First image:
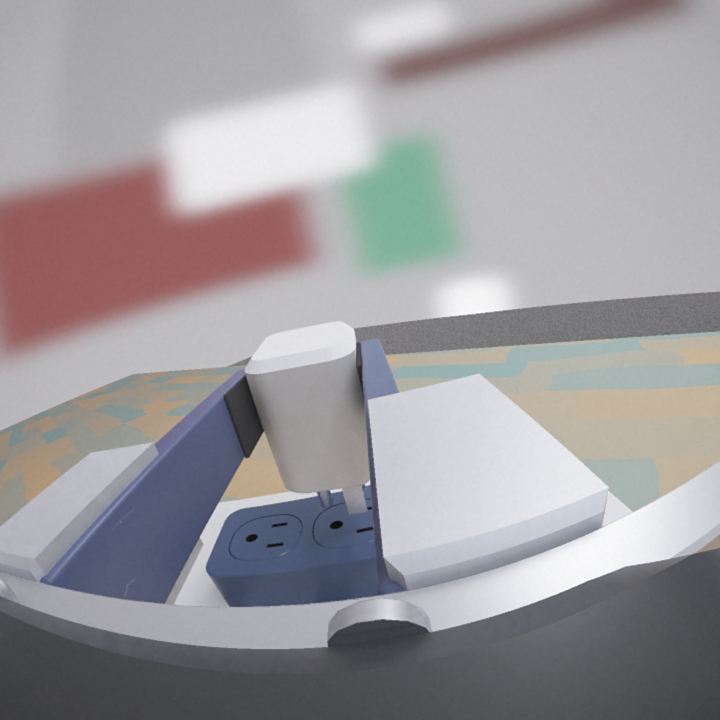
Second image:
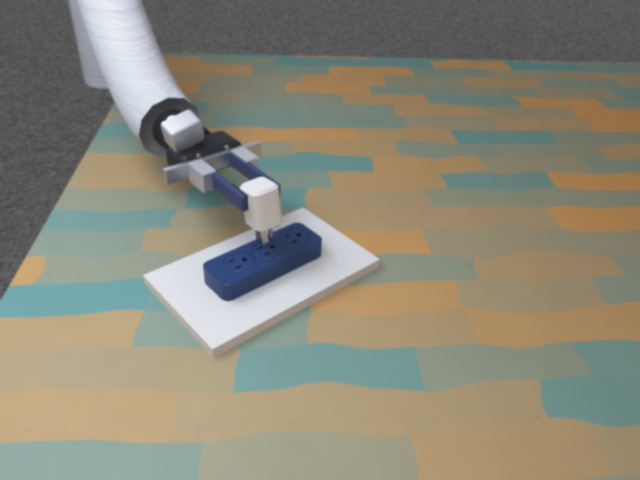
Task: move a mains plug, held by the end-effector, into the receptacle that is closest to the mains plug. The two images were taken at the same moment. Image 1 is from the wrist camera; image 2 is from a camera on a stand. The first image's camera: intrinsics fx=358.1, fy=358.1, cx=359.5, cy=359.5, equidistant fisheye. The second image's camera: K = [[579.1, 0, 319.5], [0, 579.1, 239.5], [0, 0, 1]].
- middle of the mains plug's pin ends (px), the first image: (343, 502)
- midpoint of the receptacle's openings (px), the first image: (351, 521)
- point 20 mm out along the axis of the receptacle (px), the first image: (338, 479)
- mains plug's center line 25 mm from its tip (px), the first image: (327, 446)
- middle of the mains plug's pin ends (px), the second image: (266, 238)
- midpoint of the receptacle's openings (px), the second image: (267, 248)
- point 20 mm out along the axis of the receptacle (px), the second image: (267, 232)
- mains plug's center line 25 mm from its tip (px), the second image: (263, 217)
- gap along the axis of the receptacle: 12 mm
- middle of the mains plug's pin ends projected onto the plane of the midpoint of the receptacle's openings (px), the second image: (266, 247)
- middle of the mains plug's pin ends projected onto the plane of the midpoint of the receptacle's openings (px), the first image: (351, 526)
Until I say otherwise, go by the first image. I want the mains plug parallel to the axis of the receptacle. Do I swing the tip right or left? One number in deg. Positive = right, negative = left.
1
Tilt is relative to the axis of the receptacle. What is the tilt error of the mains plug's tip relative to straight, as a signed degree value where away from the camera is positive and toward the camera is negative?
+7°
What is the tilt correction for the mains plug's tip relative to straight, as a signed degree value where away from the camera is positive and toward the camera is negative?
-7°
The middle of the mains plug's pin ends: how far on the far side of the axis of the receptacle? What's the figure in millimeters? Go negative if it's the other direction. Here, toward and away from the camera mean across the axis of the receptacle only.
-3
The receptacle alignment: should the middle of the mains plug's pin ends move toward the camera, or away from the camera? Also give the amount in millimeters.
away, 3 mm
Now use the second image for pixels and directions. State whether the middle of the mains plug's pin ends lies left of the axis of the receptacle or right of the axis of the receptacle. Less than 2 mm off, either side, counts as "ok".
ok
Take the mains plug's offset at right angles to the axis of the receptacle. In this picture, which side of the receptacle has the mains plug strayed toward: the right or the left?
It has strayed toward the left.
